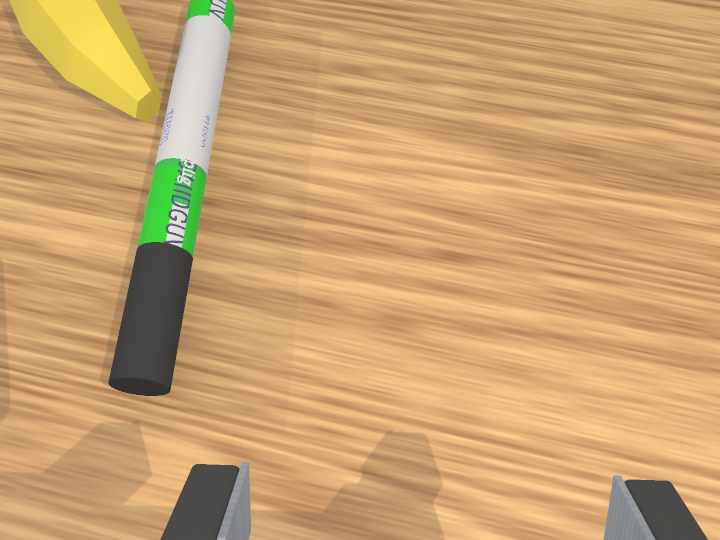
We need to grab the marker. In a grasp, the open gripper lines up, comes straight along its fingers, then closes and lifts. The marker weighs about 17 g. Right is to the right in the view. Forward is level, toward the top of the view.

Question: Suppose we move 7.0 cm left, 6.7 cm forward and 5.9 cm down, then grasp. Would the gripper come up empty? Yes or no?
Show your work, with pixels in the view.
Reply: Open fingertips: (47, 287) and (255, 293)
Their height above the table: 1.1 cm
Way in: clear.
The fingers overlap it by 1.4 cm from their tips.
Width at the pads: 1.5 cm
Once gripped, the pads press on it head-on.
Weight: about 17 g
Center of mass: (181, 171)
The pads can hold that.
Answer: No
